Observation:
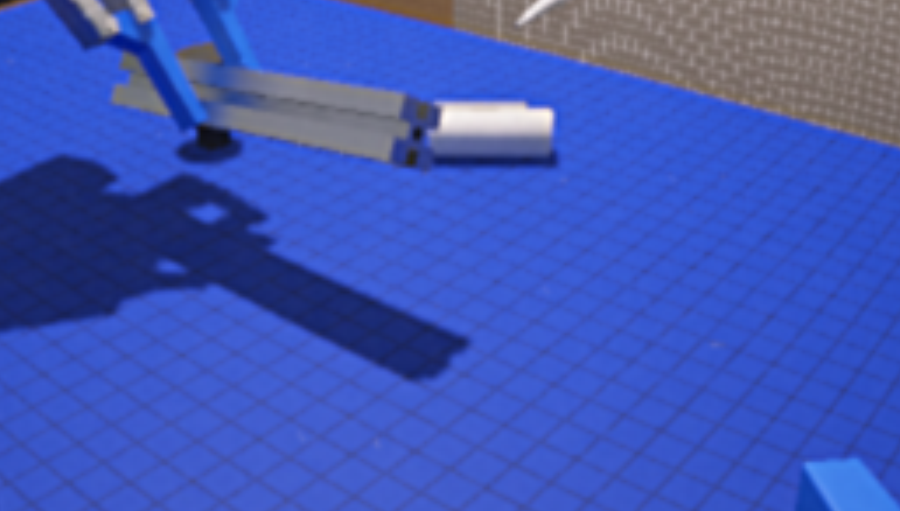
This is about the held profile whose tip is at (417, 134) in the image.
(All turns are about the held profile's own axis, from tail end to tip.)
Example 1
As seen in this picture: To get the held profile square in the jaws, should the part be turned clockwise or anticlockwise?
Anticlockwise

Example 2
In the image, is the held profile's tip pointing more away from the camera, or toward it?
Toward
